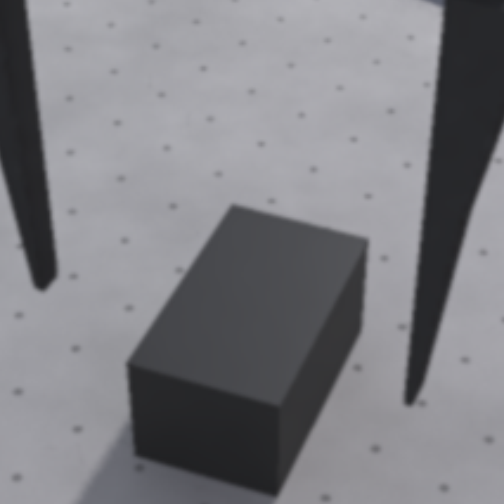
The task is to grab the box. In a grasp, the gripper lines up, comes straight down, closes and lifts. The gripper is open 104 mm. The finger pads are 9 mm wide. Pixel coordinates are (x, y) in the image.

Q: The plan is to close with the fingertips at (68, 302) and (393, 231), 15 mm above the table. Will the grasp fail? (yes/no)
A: yes
